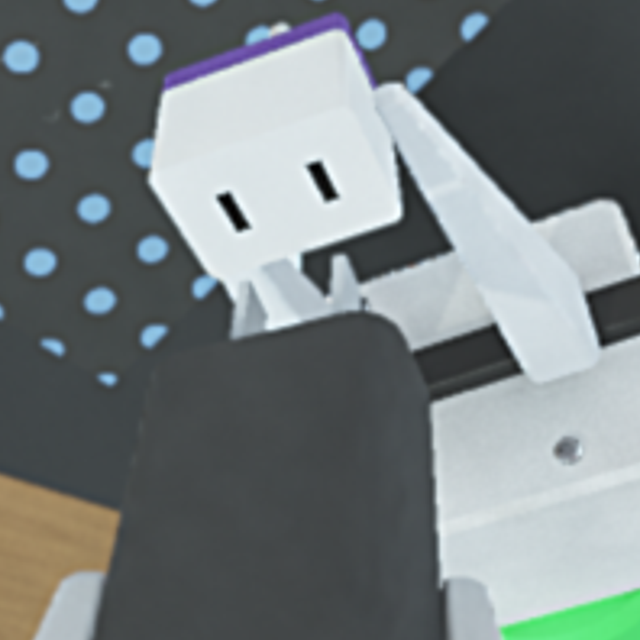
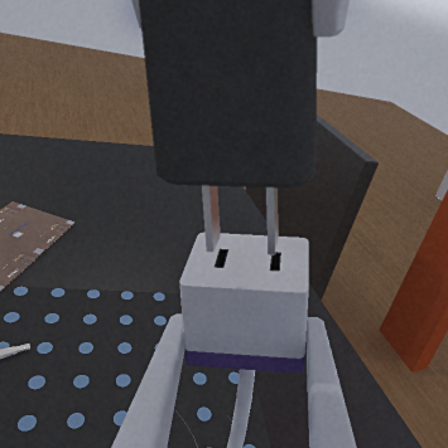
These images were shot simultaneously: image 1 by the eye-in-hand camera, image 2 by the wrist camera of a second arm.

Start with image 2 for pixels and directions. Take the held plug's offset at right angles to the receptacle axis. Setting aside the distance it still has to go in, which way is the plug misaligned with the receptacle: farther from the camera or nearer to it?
Nearer
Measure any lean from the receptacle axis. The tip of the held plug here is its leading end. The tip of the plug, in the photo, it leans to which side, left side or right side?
right
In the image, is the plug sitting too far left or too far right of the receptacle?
Left
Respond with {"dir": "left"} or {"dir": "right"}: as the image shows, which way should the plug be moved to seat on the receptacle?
{"dir": "right"}
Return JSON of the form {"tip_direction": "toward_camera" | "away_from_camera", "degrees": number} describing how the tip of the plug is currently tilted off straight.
{"tip_direction": "toward_camera", "degrees": 4}
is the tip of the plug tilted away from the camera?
no
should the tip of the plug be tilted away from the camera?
yes
